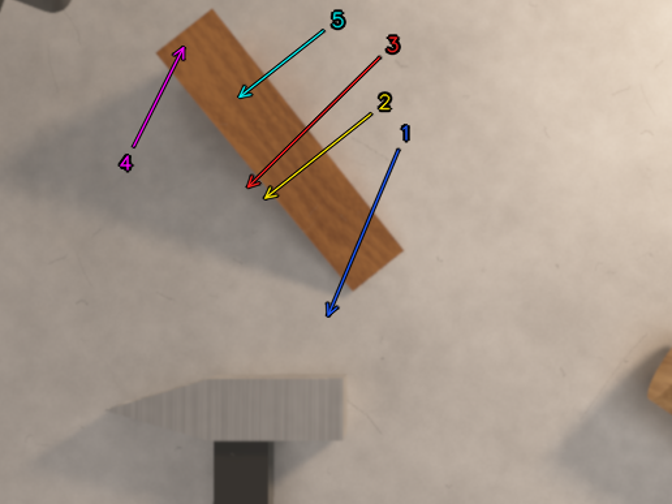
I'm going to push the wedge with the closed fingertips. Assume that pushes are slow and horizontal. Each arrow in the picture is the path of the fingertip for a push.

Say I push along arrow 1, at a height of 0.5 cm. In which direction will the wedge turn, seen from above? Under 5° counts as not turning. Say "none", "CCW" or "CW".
CW
